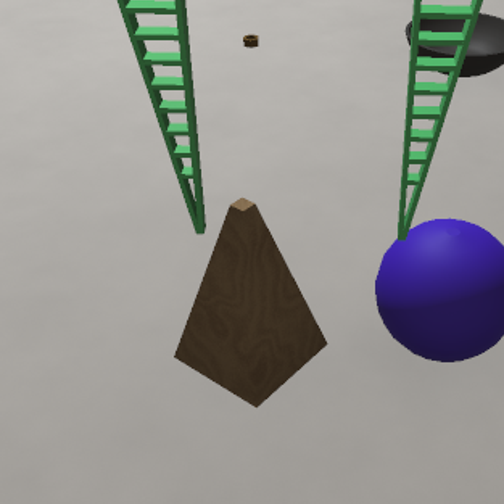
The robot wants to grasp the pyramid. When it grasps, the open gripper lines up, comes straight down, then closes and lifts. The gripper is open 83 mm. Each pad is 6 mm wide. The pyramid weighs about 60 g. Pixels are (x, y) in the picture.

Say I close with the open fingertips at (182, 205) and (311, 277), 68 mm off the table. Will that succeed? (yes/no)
yes
